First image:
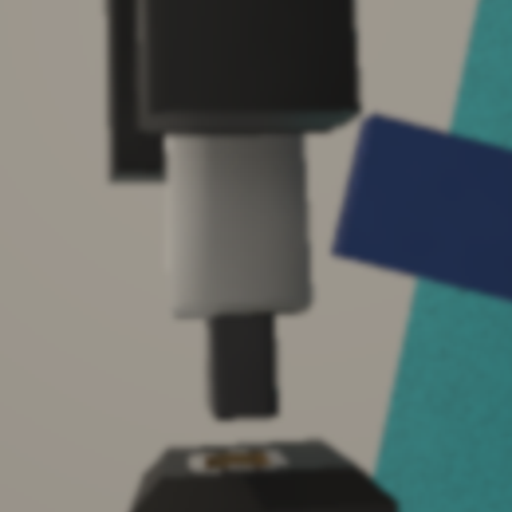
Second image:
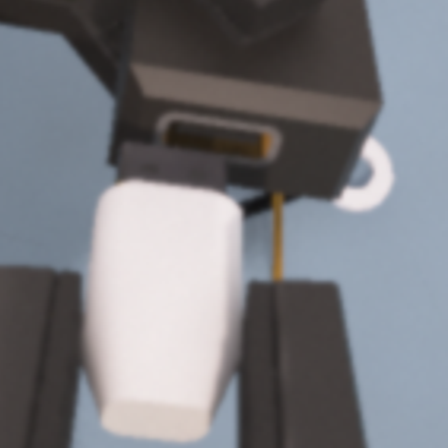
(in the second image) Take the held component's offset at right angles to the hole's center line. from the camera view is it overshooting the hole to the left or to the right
to the left
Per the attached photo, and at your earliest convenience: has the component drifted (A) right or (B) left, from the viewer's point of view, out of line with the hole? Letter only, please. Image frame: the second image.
B
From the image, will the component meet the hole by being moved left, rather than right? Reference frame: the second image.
No
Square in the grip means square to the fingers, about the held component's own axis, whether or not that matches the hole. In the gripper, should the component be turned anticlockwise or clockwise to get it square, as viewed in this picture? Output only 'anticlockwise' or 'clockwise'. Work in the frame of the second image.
anticlockwise
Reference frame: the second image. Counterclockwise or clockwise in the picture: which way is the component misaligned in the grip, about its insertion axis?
clockwise
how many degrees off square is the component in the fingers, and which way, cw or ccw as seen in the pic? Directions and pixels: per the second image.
7° cw
